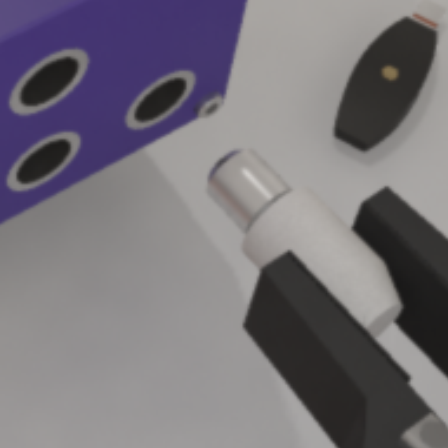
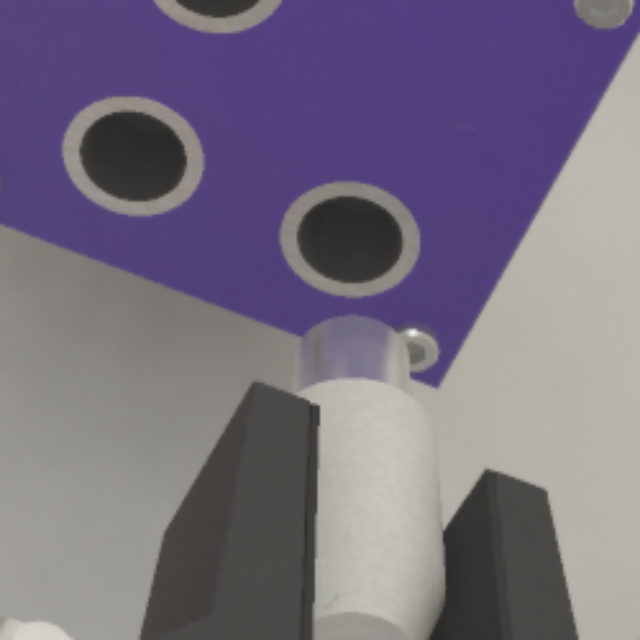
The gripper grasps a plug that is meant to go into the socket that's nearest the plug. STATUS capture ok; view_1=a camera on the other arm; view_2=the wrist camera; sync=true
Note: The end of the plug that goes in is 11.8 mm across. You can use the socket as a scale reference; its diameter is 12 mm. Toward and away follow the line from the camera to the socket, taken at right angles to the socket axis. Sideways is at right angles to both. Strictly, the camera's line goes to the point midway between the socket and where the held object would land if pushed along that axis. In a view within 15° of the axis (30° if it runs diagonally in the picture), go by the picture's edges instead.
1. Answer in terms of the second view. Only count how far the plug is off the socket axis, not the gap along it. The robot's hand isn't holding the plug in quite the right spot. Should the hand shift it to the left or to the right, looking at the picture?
It should shift it to the left.

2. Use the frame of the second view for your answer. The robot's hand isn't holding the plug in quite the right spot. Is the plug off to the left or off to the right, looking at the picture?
It's off to the right.

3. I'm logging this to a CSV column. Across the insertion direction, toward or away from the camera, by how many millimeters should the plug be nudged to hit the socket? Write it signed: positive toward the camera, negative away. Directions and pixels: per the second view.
0.6

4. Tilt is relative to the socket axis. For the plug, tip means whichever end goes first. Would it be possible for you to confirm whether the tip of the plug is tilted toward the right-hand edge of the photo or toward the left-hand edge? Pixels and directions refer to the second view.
It is tilted toward the left-hand edge.

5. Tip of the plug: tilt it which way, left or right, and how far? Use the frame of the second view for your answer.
4° to the right

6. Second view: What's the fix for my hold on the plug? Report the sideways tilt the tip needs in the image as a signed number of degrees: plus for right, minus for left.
4°
